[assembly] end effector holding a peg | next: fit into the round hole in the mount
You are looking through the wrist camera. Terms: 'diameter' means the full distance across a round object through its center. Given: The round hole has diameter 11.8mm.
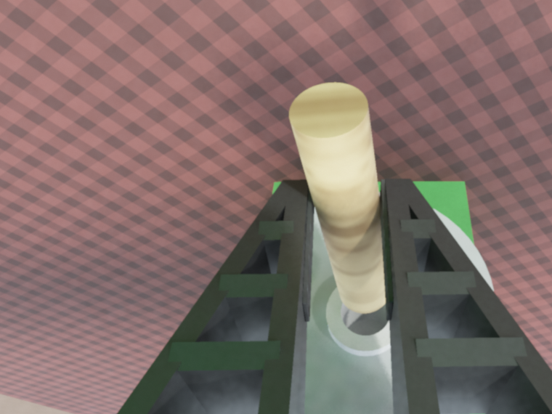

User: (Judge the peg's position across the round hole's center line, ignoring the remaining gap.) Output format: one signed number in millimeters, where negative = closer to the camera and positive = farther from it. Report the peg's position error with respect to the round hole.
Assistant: 1
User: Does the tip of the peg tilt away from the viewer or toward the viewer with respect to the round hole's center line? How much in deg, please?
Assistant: 0°
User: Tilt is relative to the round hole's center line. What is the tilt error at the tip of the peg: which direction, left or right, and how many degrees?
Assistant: Right, 4°
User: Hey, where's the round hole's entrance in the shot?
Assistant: (365, 311)
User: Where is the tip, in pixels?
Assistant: (364, 288)
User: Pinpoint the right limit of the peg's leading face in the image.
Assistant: (390, 286)
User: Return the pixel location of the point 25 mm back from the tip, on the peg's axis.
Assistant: (352, 226)
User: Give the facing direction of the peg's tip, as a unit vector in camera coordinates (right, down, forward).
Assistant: [0.11, 0.67, 0.74]
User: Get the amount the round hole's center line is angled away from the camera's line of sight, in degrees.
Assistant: 25°
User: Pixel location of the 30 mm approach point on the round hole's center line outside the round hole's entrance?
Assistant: (362, 244)
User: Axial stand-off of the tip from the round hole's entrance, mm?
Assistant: 10 mm
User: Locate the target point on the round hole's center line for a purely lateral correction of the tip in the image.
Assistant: (364, 291)
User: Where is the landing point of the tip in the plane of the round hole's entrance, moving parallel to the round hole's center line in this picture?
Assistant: (365, 308)
